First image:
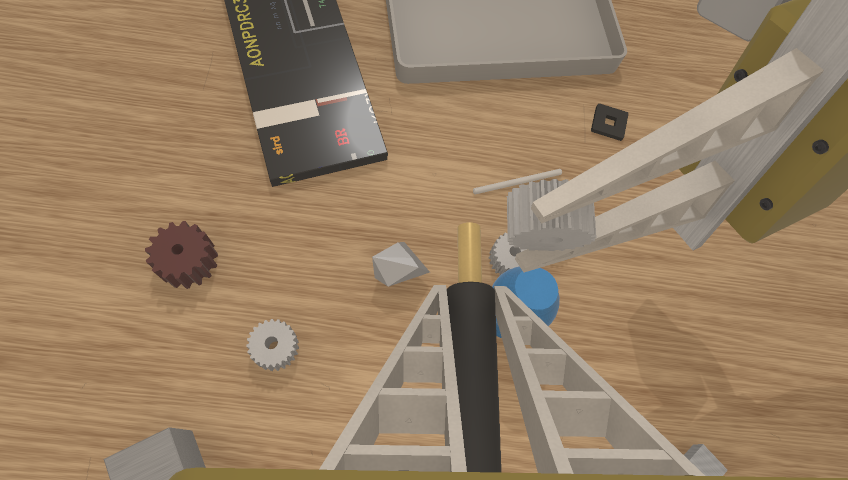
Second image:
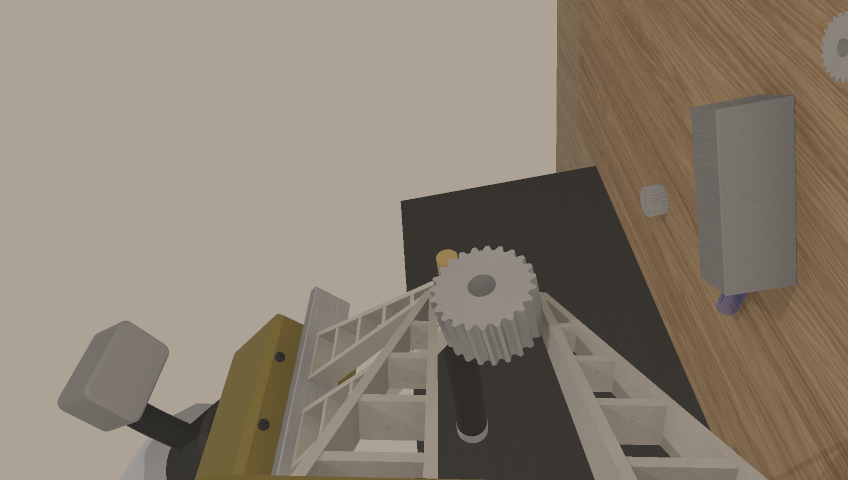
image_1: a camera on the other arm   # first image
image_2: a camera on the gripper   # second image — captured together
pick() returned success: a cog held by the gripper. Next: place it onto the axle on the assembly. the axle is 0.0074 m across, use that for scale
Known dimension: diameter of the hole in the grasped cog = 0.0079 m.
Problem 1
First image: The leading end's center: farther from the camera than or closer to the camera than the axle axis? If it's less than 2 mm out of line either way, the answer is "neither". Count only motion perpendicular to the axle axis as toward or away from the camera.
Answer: Farther
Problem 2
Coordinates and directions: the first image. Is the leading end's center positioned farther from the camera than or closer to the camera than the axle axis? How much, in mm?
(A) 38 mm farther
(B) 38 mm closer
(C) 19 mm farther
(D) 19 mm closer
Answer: C
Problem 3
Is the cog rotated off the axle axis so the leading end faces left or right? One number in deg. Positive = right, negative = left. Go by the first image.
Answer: -2
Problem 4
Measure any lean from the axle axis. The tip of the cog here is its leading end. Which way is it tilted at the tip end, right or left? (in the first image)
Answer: left
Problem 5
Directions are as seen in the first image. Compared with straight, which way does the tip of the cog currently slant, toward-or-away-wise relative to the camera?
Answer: Away from the camera
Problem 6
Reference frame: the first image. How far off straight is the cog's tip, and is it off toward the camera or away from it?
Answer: 8°, away from the camera
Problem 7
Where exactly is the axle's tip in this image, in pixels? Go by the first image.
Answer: (469, 227)
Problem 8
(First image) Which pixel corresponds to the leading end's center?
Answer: (551, 240)
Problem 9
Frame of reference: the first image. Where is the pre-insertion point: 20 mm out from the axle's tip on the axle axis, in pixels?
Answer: (468, 173)
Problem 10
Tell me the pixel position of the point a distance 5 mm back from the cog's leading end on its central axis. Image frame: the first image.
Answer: (550, 226)
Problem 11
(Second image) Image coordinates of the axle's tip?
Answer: (446, 257)
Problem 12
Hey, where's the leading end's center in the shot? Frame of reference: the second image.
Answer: (492, 321)
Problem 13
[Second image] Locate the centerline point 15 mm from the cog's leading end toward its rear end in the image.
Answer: (482, 289)
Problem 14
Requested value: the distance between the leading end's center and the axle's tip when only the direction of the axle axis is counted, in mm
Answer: 2 mm
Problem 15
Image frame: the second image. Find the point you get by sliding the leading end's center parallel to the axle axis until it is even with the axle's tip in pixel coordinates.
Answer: (493, 325)
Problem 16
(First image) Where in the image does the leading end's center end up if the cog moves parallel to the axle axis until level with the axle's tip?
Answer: (551, 246)
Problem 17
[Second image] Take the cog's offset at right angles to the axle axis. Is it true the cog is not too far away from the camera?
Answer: Yes
